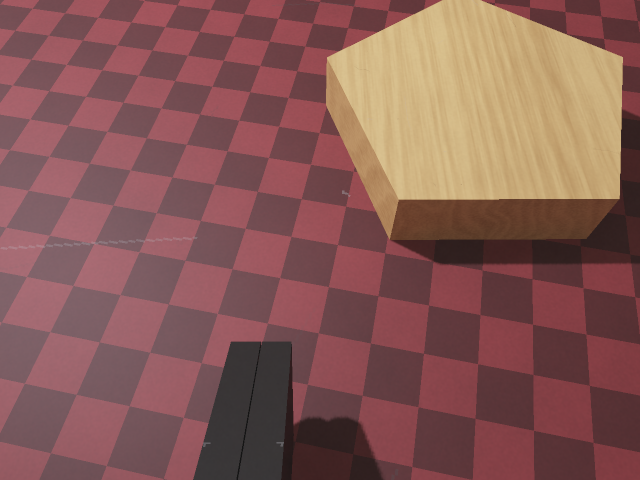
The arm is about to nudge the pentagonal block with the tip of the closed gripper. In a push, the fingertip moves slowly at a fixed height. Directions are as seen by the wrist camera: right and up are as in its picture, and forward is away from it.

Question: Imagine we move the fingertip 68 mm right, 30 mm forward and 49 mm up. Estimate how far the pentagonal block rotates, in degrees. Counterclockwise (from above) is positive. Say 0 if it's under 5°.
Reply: 21

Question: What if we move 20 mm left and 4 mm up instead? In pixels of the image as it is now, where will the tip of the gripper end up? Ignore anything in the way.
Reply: (161, 363)
